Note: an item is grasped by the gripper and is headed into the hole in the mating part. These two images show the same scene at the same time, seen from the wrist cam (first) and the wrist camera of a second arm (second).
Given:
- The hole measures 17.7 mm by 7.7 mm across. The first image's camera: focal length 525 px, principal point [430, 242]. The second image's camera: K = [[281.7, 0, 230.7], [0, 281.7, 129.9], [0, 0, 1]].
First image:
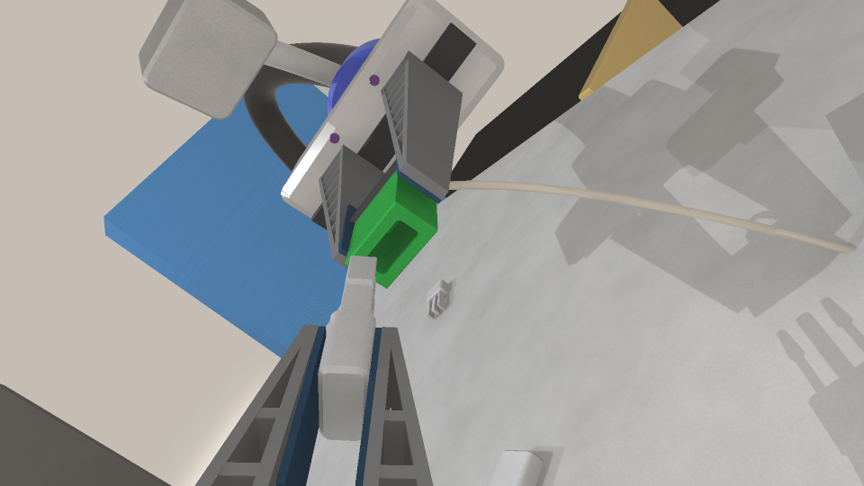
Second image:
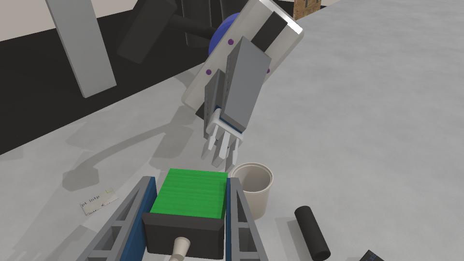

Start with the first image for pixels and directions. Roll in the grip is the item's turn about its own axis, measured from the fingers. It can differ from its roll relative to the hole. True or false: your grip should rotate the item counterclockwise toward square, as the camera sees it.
True
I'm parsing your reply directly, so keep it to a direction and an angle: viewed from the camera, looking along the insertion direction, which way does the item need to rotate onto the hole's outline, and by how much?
clockwise 32°
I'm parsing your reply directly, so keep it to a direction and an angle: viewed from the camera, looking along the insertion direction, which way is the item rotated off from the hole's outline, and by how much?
counterclockwise 32°
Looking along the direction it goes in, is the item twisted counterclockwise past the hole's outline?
Yes.
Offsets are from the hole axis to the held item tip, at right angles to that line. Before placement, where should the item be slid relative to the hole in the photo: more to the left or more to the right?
It should be slid more to the right.
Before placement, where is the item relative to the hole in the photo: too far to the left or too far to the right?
It's too far to the left.
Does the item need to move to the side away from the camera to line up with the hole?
No
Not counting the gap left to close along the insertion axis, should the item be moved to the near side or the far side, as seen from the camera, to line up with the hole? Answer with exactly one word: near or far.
near
